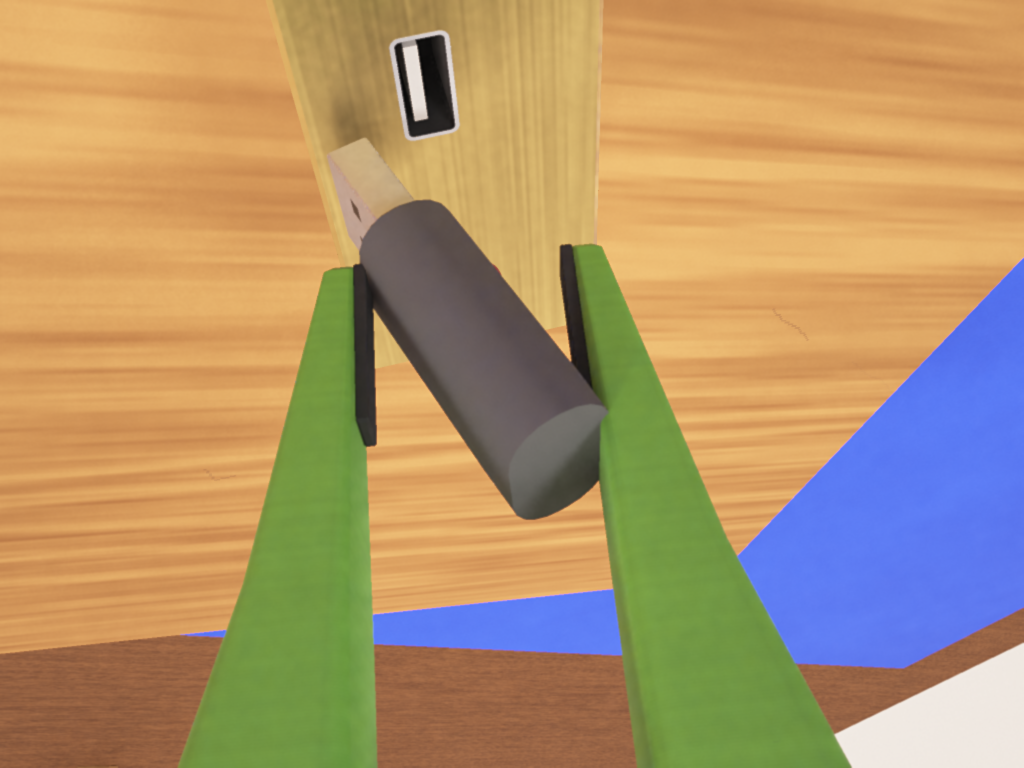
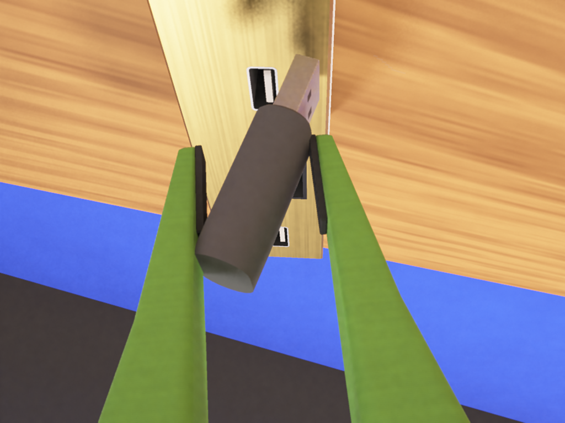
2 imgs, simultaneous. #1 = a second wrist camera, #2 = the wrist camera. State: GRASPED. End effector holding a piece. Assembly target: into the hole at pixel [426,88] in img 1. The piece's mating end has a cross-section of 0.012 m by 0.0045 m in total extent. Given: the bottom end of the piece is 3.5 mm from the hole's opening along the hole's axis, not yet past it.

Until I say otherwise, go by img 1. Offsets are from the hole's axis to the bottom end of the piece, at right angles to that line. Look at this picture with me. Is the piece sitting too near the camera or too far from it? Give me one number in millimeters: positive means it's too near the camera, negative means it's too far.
-7.7 mm
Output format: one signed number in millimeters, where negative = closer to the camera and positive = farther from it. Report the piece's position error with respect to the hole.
7.7
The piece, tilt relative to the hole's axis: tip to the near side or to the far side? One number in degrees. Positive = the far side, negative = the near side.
3
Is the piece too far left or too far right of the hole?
left
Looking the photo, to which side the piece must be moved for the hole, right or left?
Right
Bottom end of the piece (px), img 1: (356, 187)
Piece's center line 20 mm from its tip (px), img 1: (446, 309)
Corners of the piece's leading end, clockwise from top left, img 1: (325, 152), (365, 135), (385, 219), (348, 236)
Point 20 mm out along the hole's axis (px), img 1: (469, 234)
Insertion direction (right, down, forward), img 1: [-0.24, -0.81, 0.53]
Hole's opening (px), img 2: (263, 89)
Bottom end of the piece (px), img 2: (308, 76)
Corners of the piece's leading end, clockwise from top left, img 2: (295, 52), (319, 58), (319, 99), (297, 93)
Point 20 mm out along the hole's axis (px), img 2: (254, 174)
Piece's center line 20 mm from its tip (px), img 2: (269, 166)
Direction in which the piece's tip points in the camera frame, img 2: [0.35, -0.86, 0.38]
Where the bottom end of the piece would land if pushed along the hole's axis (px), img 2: (309, 62)
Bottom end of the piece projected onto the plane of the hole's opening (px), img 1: (351, 164)
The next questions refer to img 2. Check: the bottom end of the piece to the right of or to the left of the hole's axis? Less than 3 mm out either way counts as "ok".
Right
